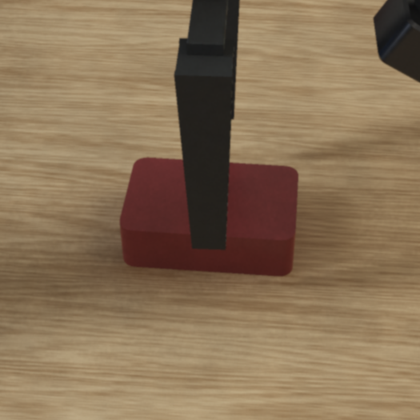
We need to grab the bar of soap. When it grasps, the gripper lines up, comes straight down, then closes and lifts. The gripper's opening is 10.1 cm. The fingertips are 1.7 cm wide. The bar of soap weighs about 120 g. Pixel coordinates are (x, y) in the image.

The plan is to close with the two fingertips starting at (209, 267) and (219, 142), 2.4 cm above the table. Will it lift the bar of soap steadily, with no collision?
Yes.
